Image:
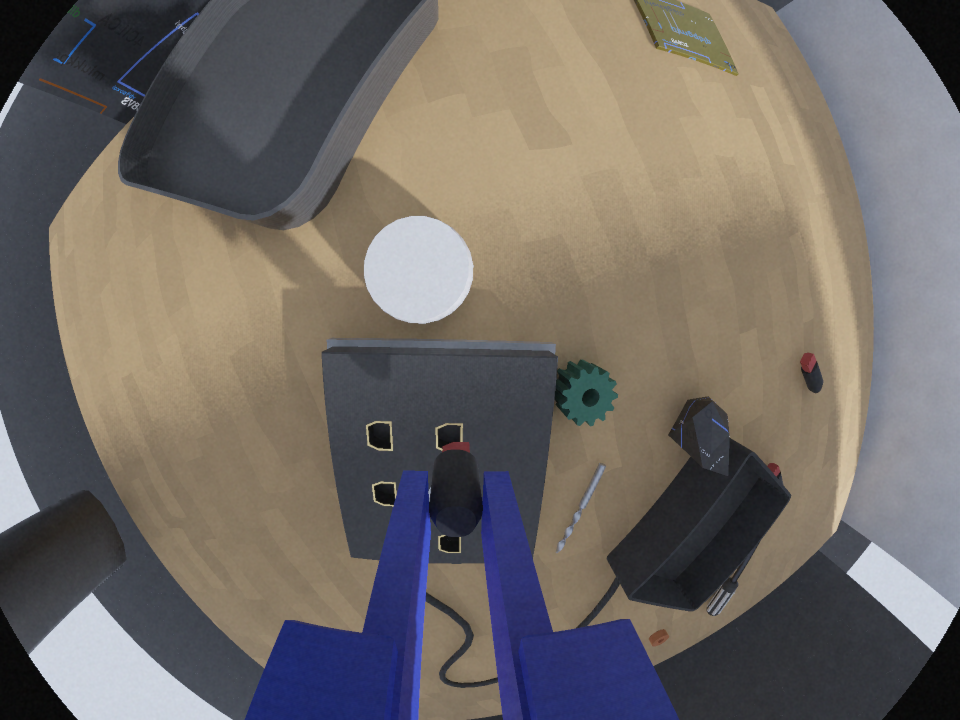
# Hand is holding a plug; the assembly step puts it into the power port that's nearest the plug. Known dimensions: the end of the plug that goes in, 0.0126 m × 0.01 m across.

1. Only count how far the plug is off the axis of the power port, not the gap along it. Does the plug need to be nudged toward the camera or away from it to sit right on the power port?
Away from it
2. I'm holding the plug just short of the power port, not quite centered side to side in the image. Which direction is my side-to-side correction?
Leftward.
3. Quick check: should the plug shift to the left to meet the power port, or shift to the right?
It should shift to the left.
